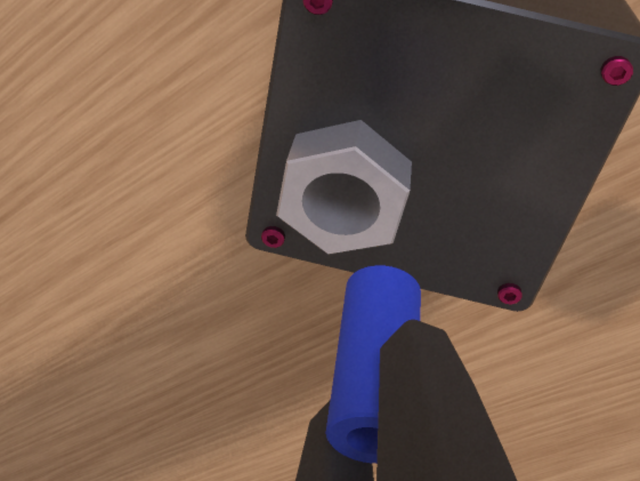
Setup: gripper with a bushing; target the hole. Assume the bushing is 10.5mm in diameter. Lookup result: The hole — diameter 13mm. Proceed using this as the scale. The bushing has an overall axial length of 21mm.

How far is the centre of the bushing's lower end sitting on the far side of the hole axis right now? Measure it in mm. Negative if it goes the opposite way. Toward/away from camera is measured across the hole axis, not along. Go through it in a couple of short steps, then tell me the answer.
Leading end at (383, 291), hole at (340, 204)
Gap along the axis ≈ 17.9 mm
Pushed straight in, it lands at (391, 208)
Its miss has a component of 4.4 px closer to the camera
Scale that way ≈ 4.74 px/mm
Offset = 4.4 / 4.74 = 0.9 mm
So: -0.9
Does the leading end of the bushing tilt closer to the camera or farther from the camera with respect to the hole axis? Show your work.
Leading end at (383, 291)
20 mm back along its center line: (372, 433)
If it were straight, that would be at (370, 425)
The difference has a component of 7.7 px farther from the camera
At about 5.35 px/mm, that's 7.7 / 5.35 = 1.4 mm
Its rear end leans asin(1.4 / 20) = 4° that way, so its leading end points closer to the camera
So: closer
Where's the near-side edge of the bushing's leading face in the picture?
(388, 266)
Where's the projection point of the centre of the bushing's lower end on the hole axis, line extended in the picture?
(324, 286)
